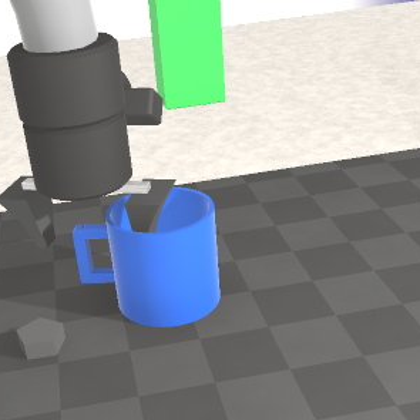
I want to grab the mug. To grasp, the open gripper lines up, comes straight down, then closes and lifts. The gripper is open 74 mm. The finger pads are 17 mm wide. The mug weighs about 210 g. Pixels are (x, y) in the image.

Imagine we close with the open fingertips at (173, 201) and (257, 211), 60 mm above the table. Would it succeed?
No.
